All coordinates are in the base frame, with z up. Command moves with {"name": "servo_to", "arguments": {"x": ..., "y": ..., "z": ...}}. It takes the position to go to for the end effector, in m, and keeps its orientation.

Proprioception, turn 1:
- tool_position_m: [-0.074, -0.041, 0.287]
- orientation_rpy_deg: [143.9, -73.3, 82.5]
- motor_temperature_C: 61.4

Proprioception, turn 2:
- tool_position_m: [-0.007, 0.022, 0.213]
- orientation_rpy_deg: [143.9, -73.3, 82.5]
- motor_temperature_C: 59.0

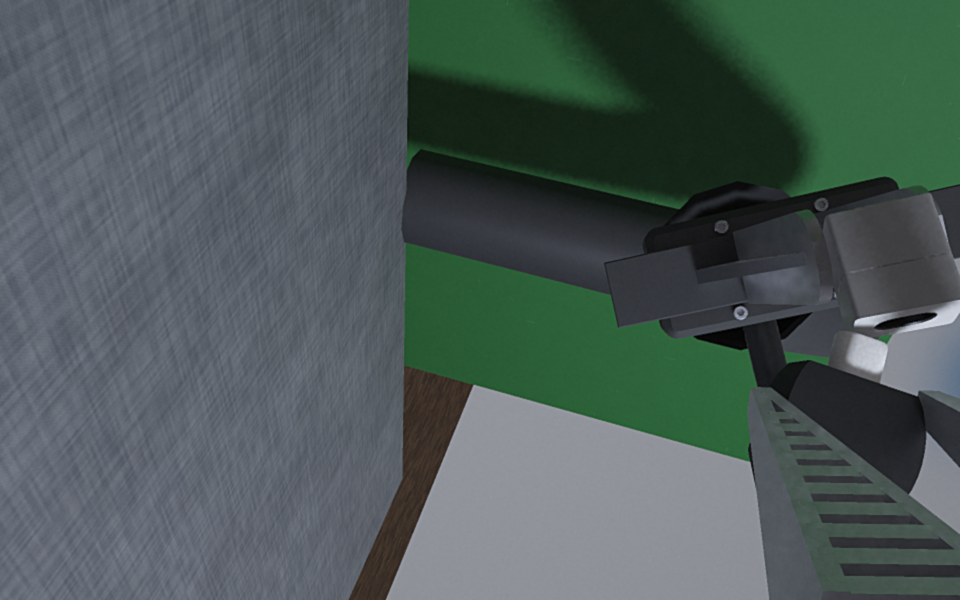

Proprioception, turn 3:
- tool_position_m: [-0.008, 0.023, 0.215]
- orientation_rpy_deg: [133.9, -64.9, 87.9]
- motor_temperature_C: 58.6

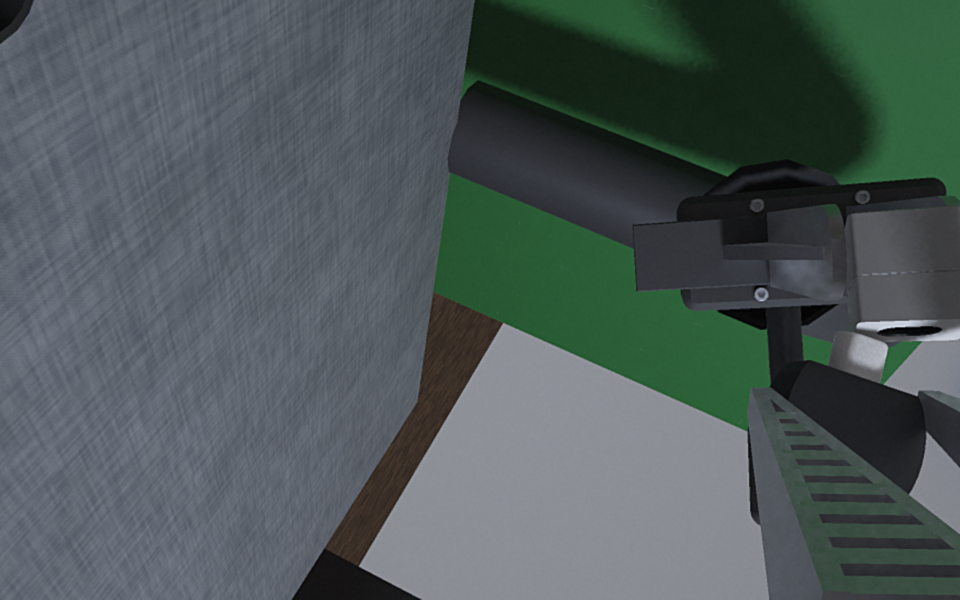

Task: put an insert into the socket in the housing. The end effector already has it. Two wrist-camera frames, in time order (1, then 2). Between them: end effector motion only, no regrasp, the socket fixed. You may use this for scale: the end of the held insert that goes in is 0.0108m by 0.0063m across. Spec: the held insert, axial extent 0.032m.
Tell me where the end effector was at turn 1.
[-0.074, -0.041, 0.287]
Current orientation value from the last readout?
[133.9, -64.9, 87.9]
